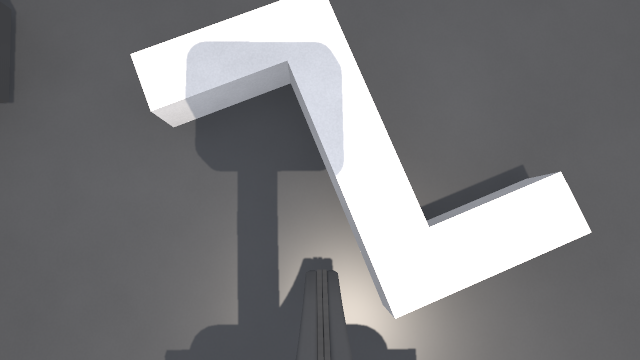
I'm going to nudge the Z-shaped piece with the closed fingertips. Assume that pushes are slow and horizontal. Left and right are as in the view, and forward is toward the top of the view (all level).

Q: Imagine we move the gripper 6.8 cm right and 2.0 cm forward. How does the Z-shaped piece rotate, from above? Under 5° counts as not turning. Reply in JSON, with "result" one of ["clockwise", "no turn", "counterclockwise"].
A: {"result": "counterclockwise"}

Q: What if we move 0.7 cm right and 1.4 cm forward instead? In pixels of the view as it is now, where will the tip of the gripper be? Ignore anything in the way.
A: (339, 237)

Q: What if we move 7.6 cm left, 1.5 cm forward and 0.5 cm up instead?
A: (109, 235)

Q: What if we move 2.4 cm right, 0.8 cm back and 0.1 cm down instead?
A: (385, 296)

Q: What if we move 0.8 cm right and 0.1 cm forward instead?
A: (343, 274)
